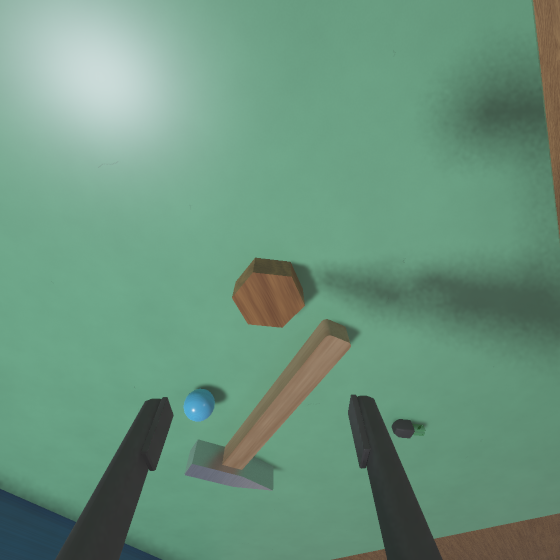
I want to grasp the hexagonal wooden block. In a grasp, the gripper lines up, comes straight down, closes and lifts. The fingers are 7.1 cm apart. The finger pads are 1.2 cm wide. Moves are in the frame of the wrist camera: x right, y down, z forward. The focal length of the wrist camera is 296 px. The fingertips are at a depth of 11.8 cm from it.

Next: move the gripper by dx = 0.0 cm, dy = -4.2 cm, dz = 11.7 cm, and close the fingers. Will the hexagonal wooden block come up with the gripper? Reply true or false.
true

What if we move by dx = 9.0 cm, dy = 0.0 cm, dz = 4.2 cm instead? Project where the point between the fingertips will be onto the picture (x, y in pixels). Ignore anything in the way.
(432, 372)

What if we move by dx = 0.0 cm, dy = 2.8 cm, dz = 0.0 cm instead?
(259, 474)
